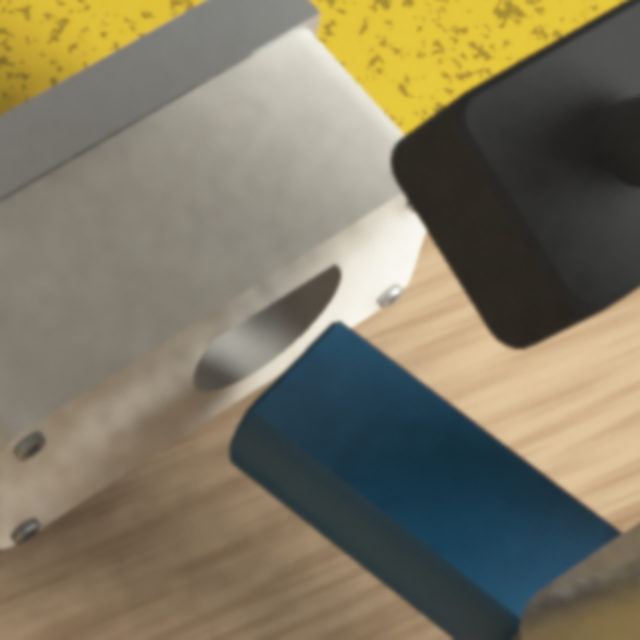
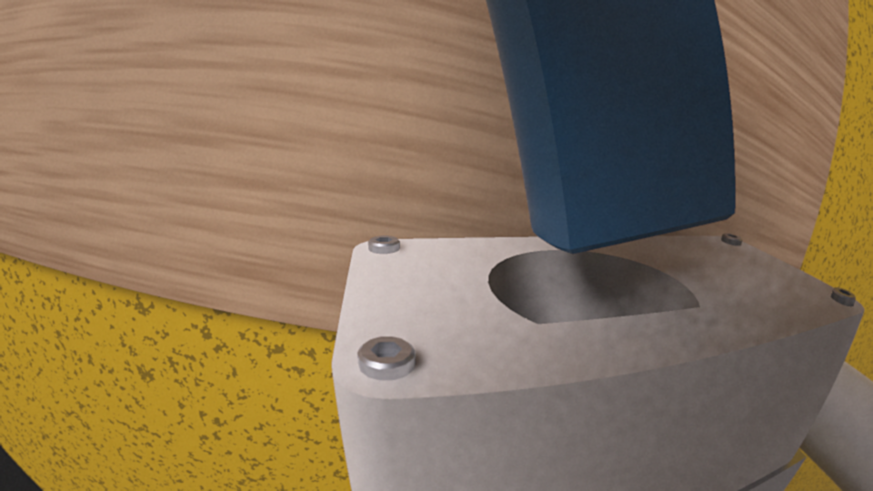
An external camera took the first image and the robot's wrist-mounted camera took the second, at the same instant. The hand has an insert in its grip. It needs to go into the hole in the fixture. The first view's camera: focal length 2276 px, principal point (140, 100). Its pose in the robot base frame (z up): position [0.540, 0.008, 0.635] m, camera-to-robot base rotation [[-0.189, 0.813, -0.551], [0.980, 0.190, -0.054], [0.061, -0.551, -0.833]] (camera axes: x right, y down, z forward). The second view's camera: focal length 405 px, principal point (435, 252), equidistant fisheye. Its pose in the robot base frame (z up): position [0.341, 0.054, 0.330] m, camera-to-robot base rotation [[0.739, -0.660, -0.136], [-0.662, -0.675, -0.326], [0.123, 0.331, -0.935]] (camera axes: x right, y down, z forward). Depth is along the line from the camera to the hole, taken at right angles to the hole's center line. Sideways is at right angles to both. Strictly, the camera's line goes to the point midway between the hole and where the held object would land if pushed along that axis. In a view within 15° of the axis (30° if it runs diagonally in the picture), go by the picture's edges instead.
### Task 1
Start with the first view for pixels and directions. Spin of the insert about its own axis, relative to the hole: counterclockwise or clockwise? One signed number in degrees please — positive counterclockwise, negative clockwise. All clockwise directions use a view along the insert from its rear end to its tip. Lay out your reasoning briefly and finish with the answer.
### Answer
Across its tip, its midline runs from (231, 438) to (328, 338)
Matched to the hole, that would run from (229, 444) to (331, 332)
So it's rolled about 9° clockwise
Final answer: -9
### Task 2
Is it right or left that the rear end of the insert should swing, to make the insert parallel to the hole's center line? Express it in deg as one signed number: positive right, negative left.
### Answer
-13
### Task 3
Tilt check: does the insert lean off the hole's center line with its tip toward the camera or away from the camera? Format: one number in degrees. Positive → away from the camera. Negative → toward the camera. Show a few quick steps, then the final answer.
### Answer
If it were straight, the insert would be seen about 73° from end-on
It's seen about 79° from end-on
Its rear end leans 79 - 73 = 6° away from the camera, so its tip points toward the camera
Final answer: -6
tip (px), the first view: (281, 387)
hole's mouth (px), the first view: (268, 328)
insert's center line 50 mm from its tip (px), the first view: (516, 569)
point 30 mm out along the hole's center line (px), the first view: (376, 457)
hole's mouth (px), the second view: (596, 285)
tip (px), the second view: (633, 219)
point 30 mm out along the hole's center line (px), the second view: (618, 80)
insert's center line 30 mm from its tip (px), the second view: (603, 12)
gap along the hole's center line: 10.3 mm
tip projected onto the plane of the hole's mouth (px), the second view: (622, 282)
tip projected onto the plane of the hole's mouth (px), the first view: (245, 343)
